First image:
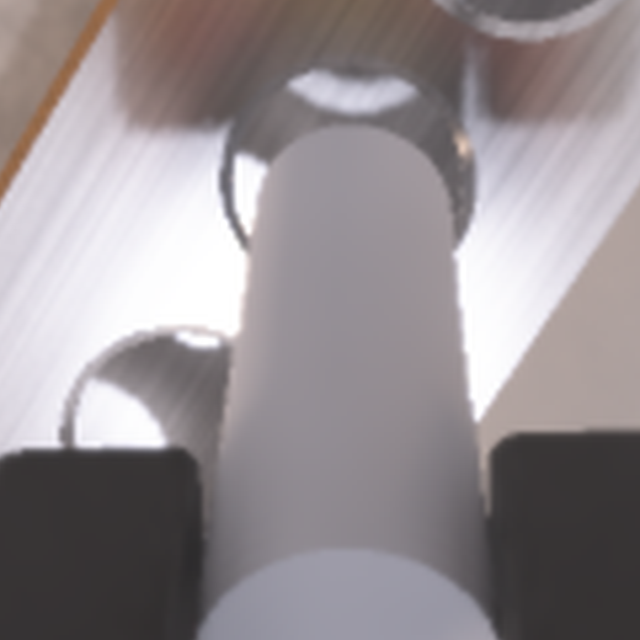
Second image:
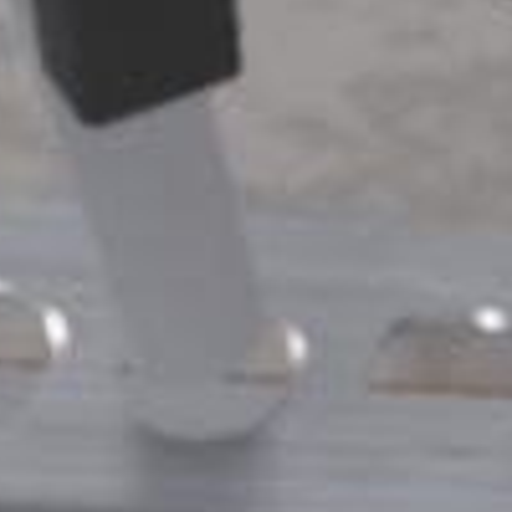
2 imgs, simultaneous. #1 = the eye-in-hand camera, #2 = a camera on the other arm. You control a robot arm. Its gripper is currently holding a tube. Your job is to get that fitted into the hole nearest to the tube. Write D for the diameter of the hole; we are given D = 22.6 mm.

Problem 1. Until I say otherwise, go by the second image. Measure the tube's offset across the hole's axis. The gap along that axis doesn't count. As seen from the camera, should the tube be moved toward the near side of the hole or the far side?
far
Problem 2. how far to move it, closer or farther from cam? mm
farther, 1 mm
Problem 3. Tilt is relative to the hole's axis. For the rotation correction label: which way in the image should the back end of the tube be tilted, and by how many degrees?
Right, 7°
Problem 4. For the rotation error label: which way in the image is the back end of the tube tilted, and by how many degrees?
Left, 7°
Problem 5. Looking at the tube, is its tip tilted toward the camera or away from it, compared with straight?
away
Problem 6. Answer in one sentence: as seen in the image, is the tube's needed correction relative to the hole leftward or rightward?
Its needed correction is rightward.
